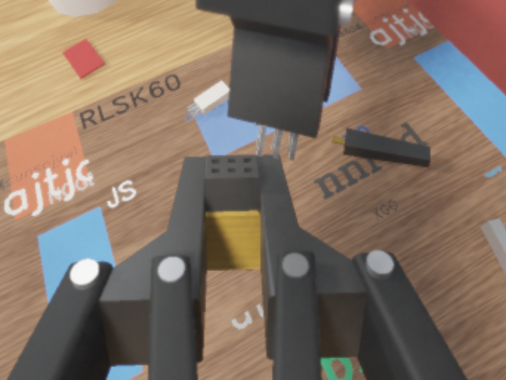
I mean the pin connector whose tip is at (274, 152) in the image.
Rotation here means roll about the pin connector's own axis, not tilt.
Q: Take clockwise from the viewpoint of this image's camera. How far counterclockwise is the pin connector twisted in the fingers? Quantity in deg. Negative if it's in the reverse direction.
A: 17
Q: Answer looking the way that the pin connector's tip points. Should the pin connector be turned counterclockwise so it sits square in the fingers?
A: No
